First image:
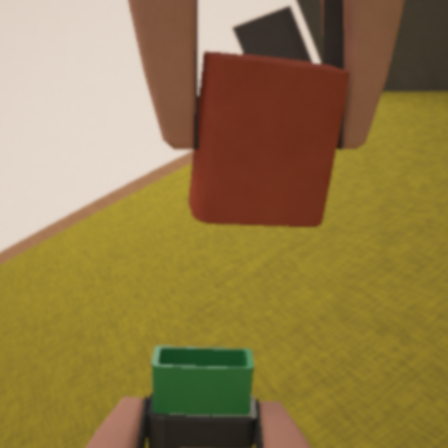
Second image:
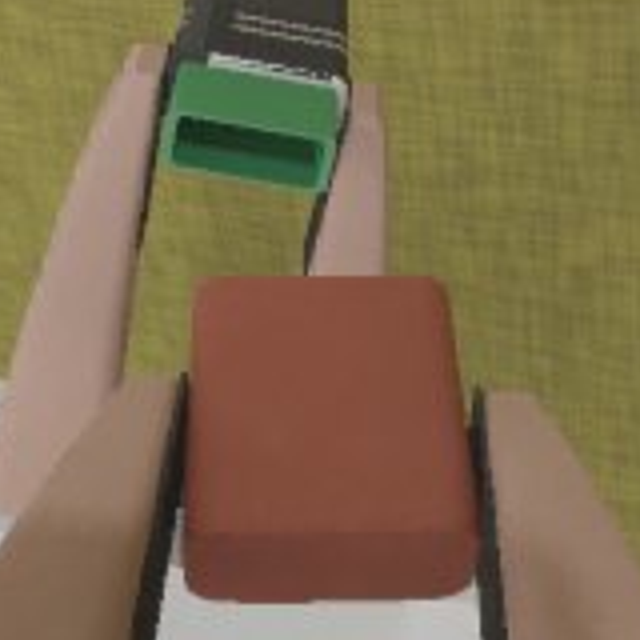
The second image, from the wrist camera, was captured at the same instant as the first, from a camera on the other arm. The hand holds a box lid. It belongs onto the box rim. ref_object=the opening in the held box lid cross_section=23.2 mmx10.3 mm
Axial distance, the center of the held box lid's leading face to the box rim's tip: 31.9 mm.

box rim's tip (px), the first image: (203, 357)
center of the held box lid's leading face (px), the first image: (255, 212)
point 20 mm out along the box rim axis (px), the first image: (205, 271)
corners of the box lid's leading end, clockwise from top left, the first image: (186, 197), (305, 203), (327, 228), (194, 224)
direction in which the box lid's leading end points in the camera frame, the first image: [-0.10, 0.92, 0.39]
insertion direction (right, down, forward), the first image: [-0.03, 0.96, 0.26]
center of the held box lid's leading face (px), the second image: (320, 316)
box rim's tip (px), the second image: (247, 153)
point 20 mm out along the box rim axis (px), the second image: (235, 250)
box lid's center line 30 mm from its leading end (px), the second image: (331, 565)
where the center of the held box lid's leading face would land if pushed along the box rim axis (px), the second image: (325, 149)
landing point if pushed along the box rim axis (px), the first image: (246, 352)

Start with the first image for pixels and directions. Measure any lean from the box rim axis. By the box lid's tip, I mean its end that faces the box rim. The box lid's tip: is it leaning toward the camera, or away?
away

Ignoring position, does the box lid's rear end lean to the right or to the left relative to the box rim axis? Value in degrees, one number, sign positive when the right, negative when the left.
5

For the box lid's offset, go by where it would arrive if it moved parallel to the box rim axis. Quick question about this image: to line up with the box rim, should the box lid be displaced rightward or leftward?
It should be displaced leftward.

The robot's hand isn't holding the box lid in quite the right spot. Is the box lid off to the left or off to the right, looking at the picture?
It's off to the right.

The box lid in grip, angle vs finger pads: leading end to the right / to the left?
left

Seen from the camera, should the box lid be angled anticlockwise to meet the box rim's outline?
No

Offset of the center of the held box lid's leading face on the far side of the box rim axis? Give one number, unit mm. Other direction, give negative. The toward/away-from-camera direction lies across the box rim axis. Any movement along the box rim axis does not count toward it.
3
